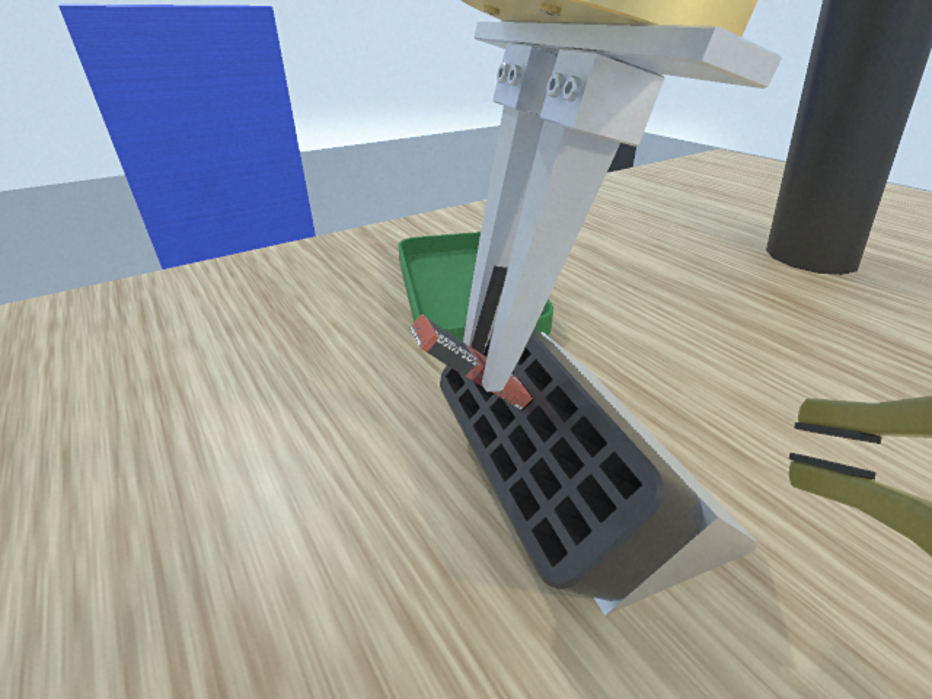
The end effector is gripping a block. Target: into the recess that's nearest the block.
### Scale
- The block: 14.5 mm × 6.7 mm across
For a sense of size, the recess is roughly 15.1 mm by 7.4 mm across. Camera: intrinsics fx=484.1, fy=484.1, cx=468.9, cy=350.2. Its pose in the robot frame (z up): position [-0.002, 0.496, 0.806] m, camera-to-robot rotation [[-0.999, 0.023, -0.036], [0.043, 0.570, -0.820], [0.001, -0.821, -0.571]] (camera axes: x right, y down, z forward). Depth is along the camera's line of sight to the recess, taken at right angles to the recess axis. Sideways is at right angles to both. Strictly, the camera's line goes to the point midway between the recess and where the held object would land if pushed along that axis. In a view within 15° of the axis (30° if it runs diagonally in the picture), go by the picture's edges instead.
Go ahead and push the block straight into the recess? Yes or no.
Yes. It's lined up and straight, so slide it straight in.

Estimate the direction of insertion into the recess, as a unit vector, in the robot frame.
[-0.67, -0.23, -0.71]

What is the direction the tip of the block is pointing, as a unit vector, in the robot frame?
[-0.67, -0.23, -0.71]

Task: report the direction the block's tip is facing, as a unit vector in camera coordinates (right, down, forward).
[0.66, 0.43, 0.61]

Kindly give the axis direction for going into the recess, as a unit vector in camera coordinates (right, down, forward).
[0.66, 0.43, 0.61]

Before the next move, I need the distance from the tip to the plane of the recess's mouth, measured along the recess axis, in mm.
1 mm

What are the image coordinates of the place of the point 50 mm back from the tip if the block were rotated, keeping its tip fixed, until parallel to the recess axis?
(433, 338)

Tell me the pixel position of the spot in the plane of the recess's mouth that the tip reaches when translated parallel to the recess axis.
(519, 394)
